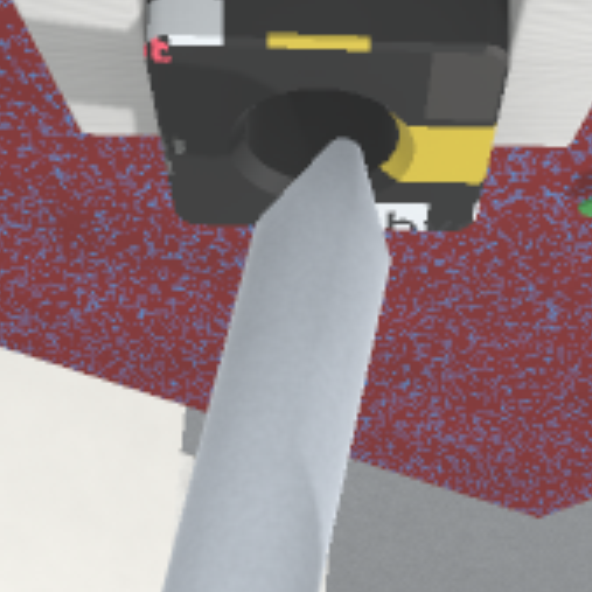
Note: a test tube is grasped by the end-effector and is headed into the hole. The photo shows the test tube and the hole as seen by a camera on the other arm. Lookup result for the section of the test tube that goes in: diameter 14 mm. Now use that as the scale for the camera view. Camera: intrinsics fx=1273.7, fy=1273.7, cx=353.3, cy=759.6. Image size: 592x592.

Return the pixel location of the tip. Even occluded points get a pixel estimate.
x=345, y=151
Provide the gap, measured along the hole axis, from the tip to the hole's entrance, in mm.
2
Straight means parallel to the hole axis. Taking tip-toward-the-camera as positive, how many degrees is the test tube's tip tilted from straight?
-8.7 degrees
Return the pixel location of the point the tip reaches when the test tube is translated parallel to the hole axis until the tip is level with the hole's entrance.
x=345, y=132
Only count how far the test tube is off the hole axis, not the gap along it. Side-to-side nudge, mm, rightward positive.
-2 mm
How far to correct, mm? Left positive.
2 mm
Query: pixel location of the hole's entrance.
x=321, y=150
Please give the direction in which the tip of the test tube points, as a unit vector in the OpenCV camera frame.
[0.19, -0.94, 0.29]
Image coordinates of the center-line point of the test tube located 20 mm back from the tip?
x=307, y=313
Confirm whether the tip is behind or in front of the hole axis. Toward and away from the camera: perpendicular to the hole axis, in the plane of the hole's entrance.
in front
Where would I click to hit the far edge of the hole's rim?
x=321, y=195
